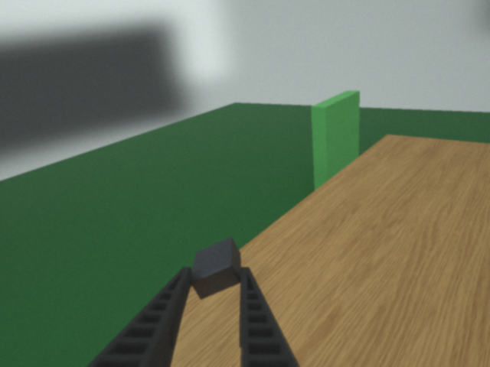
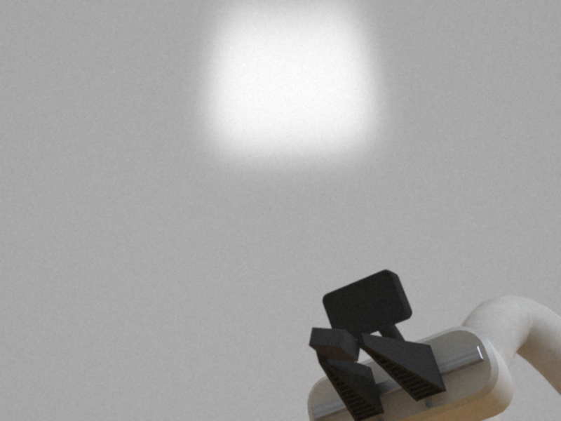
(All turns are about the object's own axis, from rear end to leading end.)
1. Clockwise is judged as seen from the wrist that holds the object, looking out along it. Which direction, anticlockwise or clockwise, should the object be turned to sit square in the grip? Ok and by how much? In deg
25° clockwise
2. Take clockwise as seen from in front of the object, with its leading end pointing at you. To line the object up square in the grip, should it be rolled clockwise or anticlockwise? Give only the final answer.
Anticlockwise
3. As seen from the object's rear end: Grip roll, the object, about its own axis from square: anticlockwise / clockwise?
Anticlockwise
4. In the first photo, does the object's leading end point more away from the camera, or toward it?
Away
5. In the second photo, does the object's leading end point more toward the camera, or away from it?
Toward
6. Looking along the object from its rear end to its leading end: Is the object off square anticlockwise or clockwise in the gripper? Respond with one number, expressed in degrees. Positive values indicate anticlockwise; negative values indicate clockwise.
25
